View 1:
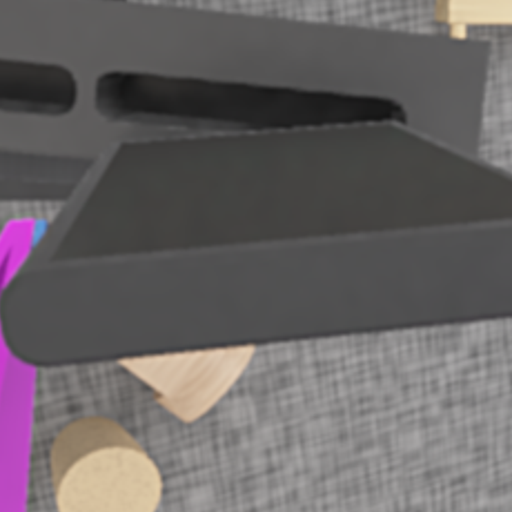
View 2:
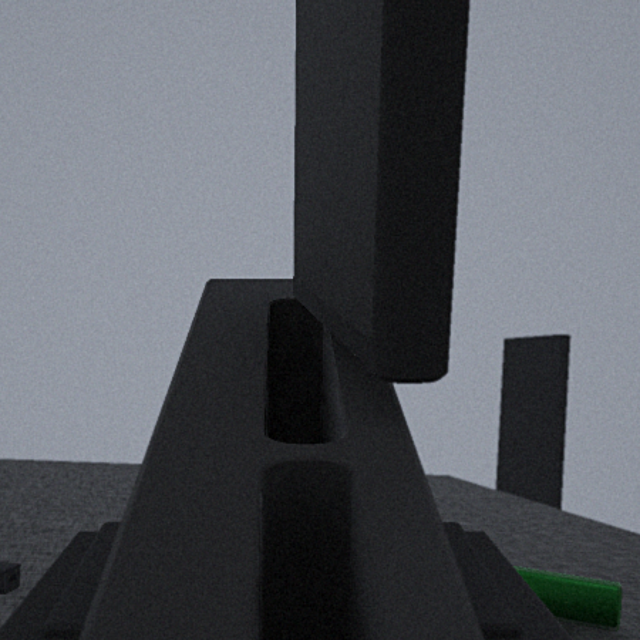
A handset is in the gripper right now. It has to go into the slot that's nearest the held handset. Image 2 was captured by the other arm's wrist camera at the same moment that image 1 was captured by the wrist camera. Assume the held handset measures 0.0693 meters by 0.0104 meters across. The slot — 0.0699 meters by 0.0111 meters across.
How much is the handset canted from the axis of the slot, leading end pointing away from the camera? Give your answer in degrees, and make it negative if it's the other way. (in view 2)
-6
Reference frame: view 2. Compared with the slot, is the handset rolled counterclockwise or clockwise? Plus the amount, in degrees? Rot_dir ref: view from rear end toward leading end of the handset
9° counterclockwise
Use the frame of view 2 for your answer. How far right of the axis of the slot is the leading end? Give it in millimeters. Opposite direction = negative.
9.2
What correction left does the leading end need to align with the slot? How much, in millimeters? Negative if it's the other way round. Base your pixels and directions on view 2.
9.2
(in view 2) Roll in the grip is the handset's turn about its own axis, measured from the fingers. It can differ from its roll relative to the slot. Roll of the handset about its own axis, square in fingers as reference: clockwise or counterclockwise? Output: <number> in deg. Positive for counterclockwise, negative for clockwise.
0
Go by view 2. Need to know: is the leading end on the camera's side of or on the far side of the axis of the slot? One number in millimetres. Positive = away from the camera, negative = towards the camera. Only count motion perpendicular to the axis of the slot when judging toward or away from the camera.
2.8
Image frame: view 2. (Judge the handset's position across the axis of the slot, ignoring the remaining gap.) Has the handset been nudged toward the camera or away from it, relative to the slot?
Away from it
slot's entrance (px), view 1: (252, 110)
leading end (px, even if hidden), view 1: (259, 154)
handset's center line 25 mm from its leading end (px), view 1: (266, 167)
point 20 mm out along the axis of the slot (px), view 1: (248, 115)
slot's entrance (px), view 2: (299, 353)
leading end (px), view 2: (353, 330)
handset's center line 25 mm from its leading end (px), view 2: (358, 182)
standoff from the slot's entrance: 3.4 mm
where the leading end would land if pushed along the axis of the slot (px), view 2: (353, 349)
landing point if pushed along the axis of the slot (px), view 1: (259, 152)
